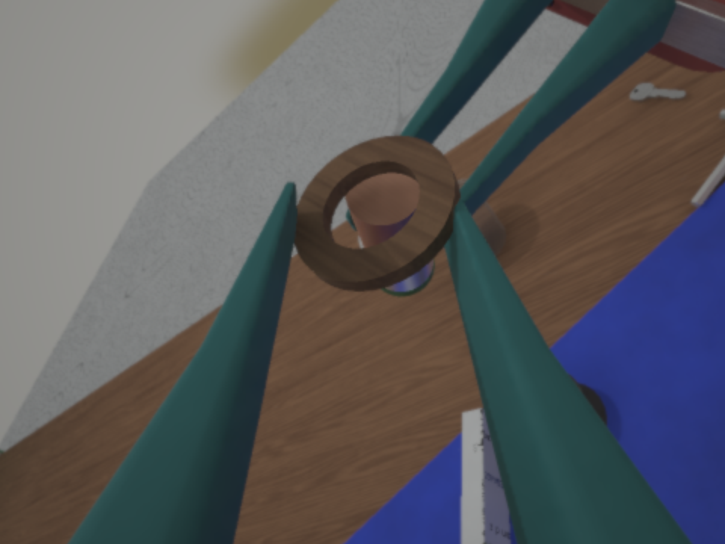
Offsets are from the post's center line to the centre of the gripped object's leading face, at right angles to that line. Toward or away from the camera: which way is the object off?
Toward the camera

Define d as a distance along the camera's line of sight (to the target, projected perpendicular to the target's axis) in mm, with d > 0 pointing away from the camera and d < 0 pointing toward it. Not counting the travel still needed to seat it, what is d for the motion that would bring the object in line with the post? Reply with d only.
12.8

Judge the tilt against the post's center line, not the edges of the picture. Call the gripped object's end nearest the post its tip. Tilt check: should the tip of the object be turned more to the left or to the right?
left

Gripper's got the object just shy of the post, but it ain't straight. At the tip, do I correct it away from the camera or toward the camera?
Away

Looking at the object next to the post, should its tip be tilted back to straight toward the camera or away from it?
Its tip should be tilted back away from the camera.

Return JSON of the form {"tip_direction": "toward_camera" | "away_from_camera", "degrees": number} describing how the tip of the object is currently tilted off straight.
{"tip_direction": "toward_camera", "degrees": 13}
